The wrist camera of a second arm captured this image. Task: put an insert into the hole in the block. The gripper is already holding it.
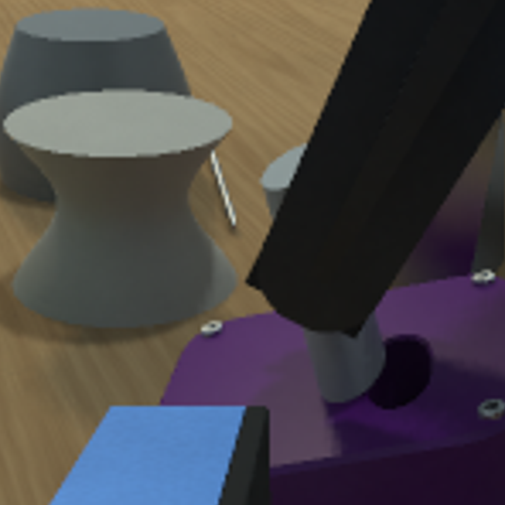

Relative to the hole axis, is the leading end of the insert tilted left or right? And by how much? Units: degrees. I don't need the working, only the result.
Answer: 0 degrees
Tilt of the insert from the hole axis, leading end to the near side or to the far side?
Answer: Near side
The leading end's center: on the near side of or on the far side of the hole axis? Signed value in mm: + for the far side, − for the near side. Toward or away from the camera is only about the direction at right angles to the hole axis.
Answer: 3
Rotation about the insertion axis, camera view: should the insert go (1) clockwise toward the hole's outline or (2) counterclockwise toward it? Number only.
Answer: 2
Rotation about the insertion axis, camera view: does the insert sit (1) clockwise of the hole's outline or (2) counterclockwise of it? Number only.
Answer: 1
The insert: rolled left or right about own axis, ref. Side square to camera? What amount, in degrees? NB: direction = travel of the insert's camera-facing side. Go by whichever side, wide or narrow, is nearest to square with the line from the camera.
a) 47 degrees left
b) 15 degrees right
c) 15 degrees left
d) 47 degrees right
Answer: c
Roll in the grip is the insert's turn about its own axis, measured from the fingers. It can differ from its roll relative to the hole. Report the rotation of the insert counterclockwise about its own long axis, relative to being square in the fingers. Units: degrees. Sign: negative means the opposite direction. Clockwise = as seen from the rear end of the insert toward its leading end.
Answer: 0
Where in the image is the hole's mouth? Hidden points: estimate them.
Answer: (397, 369)
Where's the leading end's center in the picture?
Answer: (352, 368)
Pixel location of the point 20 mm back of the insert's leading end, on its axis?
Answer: (321, 252)
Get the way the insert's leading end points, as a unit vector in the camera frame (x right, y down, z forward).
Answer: [0.23, 0.90, 0.37]
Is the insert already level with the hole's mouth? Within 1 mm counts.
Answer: Yes
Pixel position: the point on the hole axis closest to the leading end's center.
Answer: (397, 365)
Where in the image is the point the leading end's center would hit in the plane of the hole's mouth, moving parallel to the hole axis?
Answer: (353, 371)
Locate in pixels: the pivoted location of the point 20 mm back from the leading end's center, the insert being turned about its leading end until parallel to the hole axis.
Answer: (322, 254)
